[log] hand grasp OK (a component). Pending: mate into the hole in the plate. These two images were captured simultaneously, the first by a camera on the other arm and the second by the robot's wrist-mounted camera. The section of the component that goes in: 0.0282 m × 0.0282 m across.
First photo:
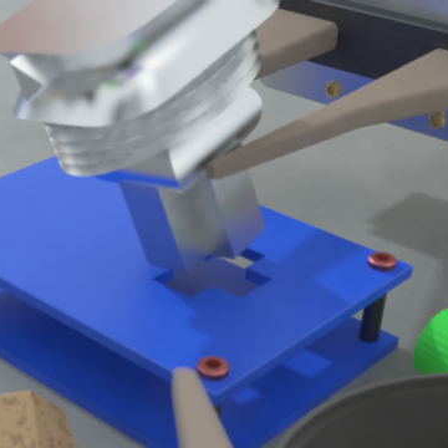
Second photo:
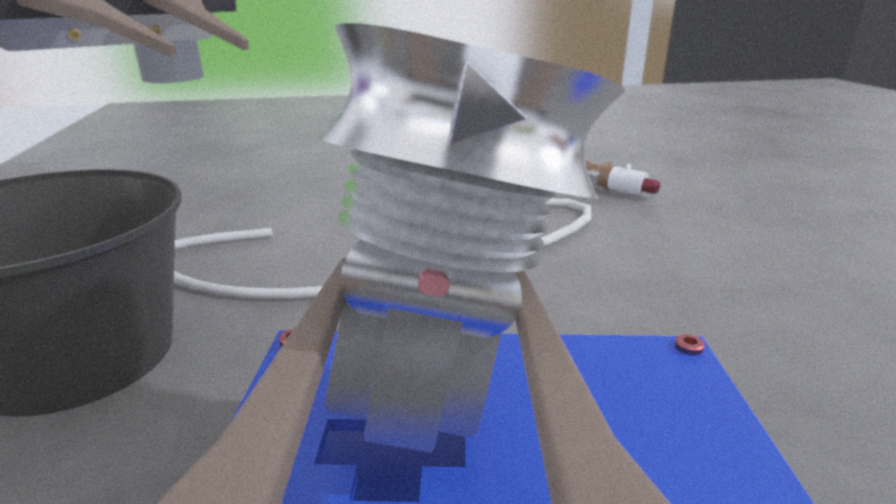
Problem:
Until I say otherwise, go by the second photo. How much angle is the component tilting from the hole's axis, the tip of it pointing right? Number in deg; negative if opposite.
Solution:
-14

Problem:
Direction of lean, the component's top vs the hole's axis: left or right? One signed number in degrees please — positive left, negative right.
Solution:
-14

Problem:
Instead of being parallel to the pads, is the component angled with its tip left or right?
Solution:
left

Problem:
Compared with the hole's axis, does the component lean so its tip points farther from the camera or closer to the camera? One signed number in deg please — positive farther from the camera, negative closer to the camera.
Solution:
-14

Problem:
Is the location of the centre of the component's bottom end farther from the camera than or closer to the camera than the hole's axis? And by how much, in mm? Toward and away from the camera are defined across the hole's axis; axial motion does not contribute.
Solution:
0.1 mm farther

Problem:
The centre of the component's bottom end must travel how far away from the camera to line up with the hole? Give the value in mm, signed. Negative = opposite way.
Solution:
-0.1

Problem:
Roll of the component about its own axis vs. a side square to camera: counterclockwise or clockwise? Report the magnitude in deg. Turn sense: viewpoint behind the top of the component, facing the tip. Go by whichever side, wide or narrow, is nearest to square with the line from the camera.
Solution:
3° counterclockwise
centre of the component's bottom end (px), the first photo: [204, 237]
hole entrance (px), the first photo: [209, 267]
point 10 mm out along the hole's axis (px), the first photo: [212, 230]
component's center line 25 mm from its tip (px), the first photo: [175, 145]
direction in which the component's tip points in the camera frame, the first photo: [0.32, 0.76, 0.57]
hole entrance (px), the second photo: [393, 441]
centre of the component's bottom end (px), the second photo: [402, 410]
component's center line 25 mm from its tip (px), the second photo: [428, 286]
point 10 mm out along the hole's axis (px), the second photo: [390, 401]
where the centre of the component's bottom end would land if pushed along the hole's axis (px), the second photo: [403, 440]
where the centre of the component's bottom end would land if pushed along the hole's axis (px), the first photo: [202, 264]

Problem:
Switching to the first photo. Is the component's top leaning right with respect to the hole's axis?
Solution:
no

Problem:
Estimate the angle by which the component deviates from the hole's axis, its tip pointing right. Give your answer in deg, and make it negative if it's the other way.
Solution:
18

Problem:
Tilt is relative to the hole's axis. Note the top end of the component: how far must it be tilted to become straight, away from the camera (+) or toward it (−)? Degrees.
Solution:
5°

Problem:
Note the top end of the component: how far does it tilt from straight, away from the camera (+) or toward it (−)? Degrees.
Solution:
-5°
